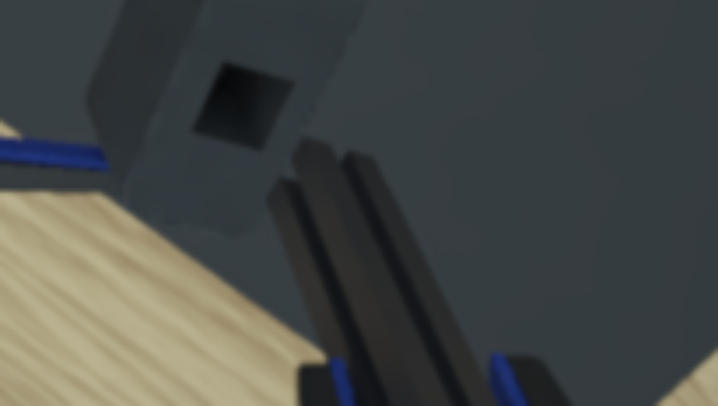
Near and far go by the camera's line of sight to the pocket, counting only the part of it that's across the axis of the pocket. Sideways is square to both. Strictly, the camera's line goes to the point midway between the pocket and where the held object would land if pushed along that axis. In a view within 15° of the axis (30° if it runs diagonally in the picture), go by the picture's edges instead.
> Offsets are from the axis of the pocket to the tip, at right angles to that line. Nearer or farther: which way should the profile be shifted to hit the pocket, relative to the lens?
Nearer
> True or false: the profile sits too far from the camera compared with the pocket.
True
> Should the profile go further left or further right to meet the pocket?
left
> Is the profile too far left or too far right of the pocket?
right
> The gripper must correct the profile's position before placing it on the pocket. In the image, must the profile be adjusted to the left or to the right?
To the left
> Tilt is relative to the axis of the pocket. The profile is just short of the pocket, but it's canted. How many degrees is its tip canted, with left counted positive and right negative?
-6°
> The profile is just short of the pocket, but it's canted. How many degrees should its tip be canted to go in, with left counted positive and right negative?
+6°
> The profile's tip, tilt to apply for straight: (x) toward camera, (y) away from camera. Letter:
y
